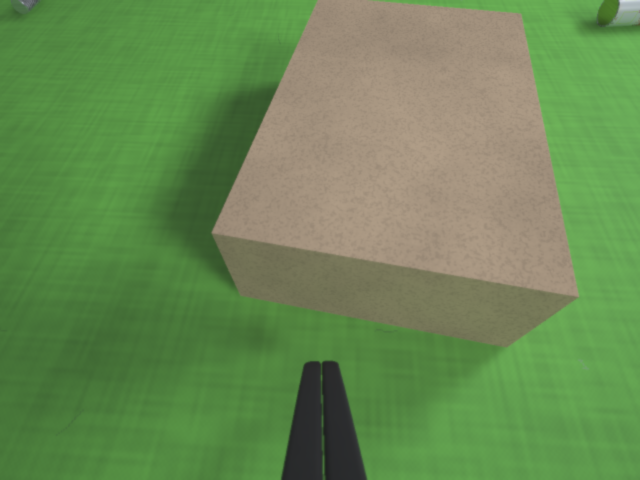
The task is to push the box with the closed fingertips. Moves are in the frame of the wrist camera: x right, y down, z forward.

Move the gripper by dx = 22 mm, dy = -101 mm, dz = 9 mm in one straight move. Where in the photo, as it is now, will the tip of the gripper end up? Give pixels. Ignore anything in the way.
(382, 78)

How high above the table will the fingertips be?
69 mm

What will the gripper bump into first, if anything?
The box
